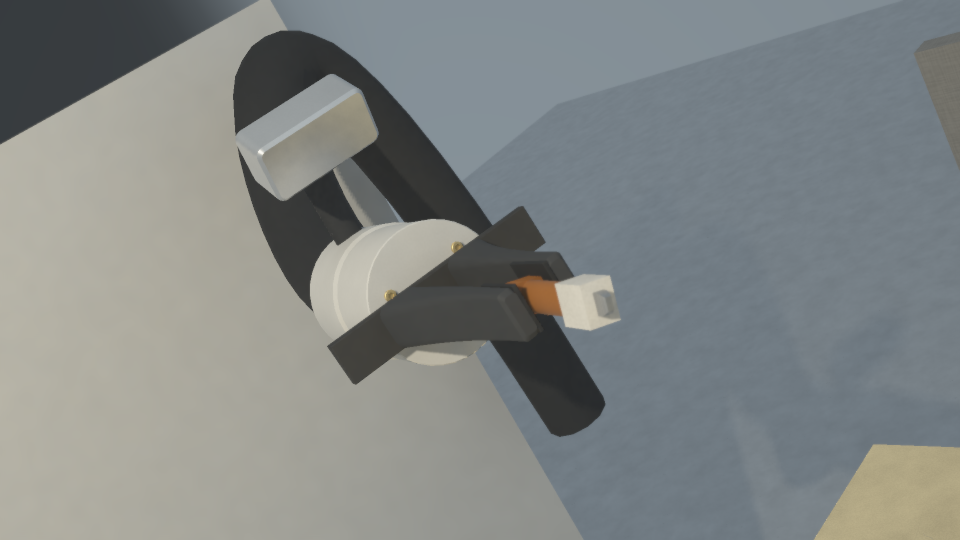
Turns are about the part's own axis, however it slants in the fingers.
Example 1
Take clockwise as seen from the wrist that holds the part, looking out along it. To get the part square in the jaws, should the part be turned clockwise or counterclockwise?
Clockwise
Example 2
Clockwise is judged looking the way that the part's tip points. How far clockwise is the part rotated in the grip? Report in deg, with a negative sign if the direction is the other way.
-18
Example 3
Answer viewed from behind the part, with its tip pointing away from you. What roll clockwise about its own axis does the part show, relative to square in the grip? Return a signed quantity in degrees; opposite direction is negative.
-18
